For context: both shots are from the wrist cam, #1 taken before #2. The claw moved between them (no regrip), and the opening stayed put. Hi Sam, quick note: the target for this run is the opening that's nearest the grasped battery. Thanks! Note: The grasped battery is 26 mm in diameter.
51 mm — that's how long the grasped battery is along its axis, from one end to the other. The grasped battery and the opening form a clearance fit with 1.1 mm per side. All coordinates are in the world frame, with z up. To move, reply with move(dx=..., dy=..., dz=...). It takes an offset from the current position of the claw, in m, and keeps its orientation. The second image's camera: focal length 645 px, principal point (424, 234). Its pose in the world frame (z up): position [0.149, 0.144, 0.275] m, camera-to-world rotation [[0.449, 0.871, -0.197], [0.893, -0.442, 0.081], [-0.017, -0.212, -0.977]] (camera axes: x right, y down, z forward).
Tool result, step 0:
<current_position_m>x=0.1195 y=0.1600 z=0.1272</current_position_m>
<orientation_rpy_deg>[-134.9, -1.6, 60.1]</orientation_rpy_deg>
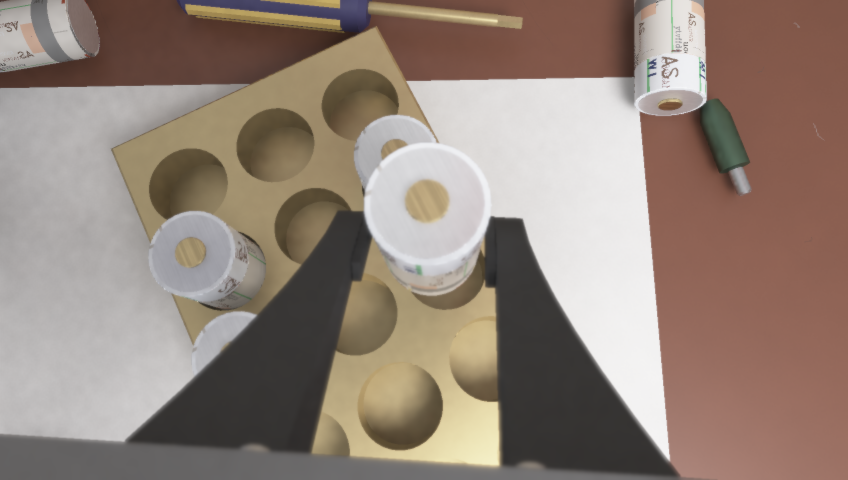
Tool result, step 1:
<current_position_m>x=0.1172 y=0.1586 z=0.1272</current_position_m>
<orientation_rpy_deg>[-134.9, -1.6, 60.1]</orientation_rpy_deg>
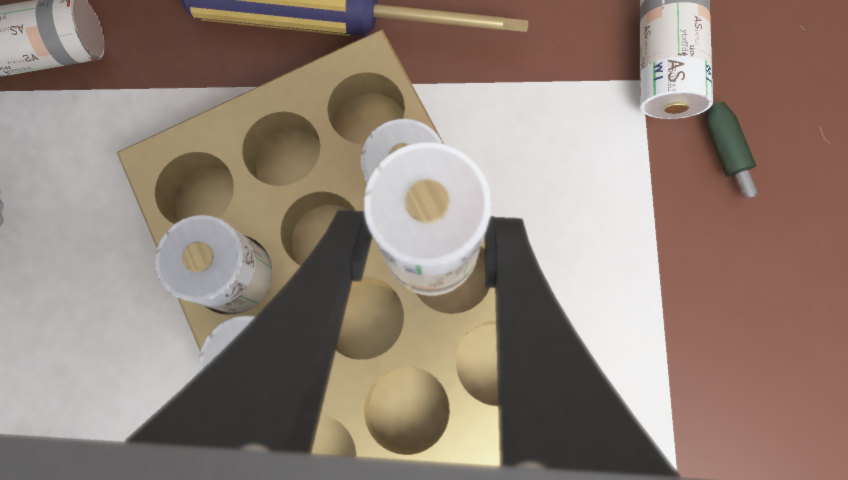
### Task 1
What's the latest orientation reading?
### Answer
[-134.9, -1.6, 60.1]
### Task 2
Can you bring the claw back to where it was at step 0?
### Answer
move(dx=0.0023, dy=0.0014, dz=0.0000)
